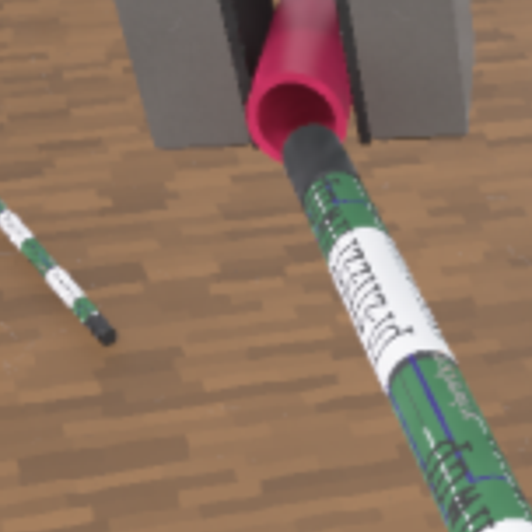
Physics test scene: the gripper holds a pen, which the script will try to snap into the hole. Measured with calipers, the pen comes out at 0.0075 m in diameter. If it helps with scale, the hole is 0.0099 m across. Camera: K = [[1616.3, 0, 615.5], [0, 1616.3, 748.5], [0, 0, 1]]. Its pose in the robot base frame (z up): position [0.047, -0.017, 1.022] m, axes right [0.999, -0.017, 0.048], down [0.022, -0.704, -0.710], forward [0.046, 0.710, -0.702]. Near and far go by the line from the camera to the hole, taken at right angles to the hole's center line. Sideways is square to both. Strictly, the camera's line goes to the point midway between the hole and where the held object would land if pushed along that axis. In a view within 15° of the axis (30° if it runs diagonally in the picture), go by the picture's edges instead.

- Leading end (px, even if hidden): (311,151)
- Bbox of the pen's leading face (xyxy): [288, 129, 334, 174]
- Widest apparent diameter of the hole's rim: 84 px
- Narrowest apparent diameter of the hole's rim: 72 px
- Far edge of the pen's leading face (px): (306,173)
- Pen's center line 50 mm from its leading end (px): (416,368)
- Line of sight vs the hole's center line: 28°
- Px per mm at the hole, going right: 8.4
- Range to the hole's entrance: 21.9 cm
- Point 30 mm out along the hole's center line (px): (264,247)
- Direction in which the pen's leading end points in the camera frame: [-0.33, -0.67, 0.66]
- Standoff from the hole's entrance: 0.9 cm
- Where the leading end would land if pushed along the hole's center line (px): (319,115)

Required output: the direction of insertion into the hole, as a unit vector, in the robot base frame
[0.00, 1.00, 0.04]

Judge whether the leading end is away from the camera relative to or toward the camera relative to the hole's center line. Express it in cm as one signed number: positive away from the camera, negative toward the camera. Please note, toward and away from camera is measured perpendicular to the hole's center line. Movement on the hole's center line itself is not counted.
-0.2

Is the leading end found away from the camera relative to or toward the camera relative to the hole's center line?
Toward

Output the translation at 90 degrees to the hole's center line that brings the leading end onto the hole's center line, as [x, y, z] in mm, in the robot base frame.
[-3.0, 0.0, -0.9]

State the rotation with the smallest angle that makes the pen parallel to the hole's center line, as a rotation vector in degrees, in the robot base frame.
[2, 1, -18]

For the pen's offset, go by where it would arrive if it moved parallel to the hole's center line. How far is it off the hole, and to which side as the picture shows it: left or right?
3 mm to the right

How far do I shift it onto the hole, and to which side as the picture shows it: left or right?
3 mm to the left

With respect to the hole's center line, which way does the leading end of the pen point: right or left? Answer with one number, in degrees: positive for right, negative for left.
-17

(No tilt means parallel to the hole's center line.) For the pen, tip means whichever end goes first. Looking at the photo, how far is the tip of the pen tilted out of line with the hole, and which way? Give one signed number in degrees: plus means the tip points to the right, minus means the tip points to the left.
-17°

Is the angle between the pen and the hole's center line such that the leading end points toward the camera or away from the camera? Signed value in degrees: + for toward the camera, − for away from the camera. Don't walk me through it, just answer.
-8
